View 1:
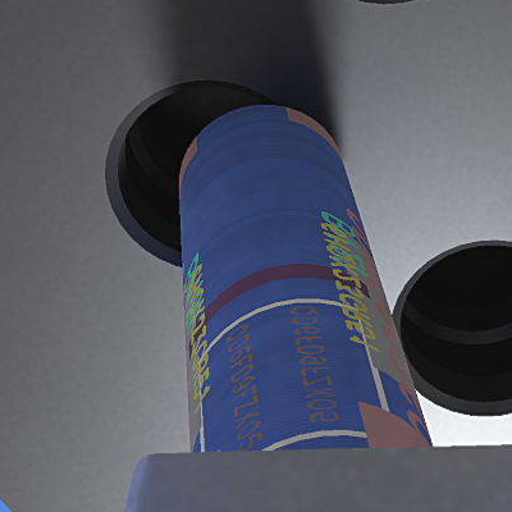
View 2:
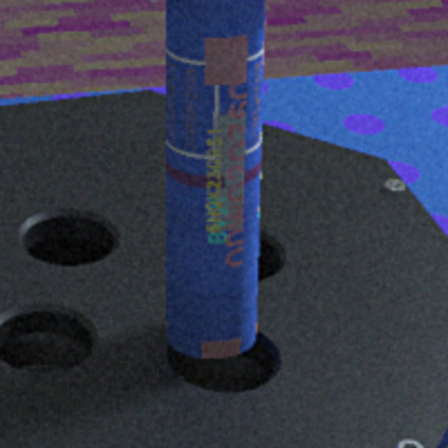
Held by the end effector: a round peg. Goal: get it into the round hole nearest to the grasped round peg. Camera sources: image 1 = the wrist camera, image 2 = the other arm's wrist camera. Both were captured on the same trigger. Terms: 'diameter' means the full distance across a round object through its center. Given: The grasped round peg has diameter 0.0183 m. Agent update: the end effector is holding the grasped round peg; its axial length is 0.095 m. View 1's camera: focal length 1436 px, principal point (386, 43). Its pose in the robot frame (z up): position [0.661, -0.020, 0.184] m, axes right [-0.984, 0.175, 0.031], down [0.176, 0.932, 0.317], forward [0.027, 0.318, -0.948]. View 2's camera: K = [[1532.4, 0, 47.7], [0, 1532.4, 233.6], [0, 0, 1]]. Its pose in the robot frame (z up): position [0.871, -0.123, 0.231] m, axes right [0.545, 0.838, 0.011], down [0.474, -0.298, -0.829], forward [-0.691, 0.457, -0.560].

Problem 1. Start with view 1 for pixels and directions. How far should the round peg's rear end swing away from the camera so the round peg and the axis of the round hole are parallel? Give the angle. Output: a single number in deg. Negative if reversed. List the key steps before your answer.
Tip at (262, 182)
30 mm back along its center line: (286, 315)
If it were straight, that would be at (245, 317)
The difference has a component of 6.9 px toward the camera
At about 9.81 px/mm, that's 6.9 / 9.81 = 0.7 mm
Its rear end leans asin(0.7 / 30) = 1° that way, so its tip points away from the camera
Answer: 1

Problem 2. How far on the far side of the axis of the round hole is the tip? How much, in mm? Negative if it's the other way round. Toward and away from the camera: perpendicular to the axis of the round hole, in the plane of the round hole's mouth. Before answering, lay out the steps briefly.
View 1: tip at (262, 182), round hole at (210, 178)
View 2: tip at (210, 334), round hole at (224, 356)
Let g be the gap along the axis, d the offset away from view 1's camera, and s the offset to the right in view 1
s ≈ 5.8 mm
In view 1 it looks -0.7 mm out along the axis: 0.41 g + 0.91 d - 0.04 s = -0.7
In view 2 it looks 4.1 mm out along the axis: 0.79 g + 0.22 d + 0.58 s = 4.1
Solving: g = 1.2 mm, d = -1.1 mm
Answer: -1.1

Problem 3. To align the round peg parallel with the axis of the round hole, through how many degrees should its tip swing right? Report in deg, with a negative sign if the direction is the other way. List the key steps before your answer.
Tip at (262, 182)
30 mm back along its center line: (286, 315)
If it were straight, that would be at (245, 317)
The difference has a component of 39.6 px right
At about 11.03 px/mm, that's 39.6 / 11.03 = 3.6 mm
Its rear end leans asin(3.6 / 30) = 7° that way, so its tip points left
Answer: 7

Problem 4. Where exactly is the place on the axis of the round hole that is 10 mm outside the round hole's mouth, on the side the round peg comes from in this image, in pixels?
(201, 217)

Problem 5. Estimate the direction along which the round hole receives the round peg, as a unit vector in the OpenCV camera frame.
[-0.03, -0.32, 0.95]

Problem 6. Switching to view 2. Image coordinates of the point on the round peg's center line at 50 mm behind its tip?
(213, 109)

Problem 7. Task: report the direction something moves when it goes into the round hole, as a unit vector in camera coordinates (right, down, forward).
[-0.01, 0.83, 0.56]

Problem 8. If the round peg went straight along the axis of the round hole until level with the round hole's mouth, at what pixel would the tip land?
(210, 339)

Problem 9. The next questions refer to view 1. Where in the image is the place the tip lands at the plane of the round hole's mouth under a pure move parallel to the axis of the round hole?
(263, 177)
